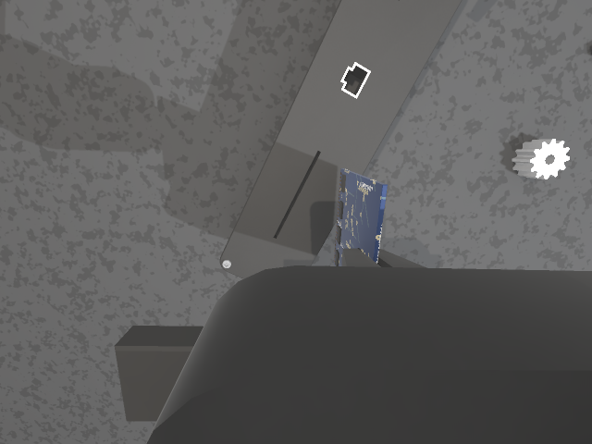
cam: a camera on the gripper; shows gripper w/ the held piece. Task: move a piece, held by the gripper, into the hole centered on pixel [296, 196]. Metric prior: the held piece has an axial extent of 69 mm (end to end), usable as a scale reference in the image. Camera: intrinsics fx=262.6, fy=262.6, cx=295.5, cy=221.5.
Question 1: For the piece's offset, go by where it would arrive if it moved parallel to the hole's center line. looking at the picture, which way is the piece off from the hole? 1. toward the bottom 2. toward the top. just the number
1
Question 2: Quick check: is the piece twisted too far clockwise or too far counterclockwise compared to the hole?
counterclockwise
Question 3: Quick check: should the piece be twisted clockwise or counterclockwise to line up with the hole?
clockwise
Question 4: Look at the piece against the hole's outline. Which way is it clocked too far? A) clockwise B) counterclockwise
B
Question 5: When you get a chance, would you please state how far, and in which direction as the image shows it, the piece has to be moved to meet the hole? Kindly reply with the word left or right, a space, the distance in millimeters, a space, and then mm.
left 24.5 mm
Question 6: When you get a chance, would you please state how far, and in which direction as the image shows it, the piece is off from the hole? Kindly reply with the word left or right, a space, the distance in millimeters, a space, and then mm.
right 24.5 mm
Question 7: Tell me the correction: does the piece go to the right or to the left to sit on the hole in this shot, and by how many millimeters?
To the left, 24.5 millimeters
